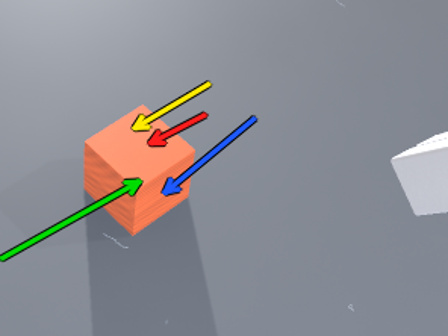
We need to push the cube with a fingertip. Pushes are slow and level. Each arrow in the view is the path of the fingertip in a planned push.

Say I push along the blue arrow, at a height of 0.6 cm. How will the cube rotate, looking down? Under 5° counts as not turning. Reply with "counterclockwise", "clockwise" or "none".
clockwise
